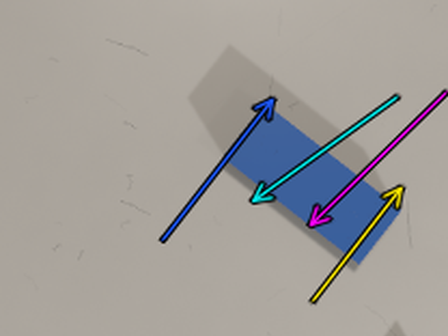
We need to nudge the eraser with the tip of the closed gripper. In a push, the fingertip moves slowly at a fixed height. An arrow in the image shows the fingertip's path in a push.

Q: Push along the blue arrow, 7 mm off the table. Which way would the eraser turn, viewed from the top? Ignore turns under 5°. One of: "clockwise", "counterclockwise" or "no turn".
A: clockwise
